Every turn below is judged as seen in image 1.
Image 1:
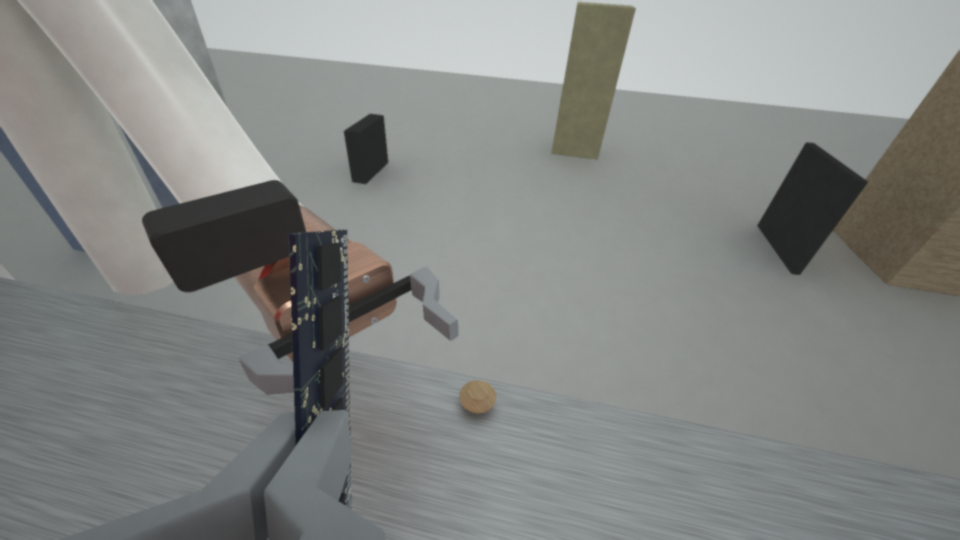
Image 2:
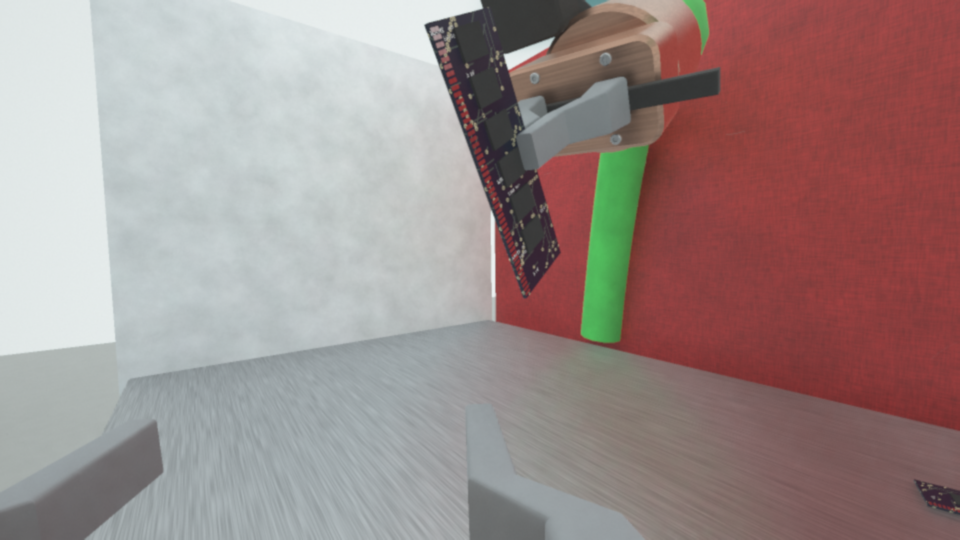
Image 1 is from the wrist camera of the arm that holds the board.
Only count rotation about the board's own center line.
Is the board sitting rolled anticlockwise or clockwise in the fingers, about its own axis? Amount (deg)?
Clockwise, 2.9°
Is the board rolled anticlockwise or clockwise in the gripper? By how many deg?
Clockwise, 2.9°
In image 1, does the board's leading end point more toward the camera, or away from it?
Away
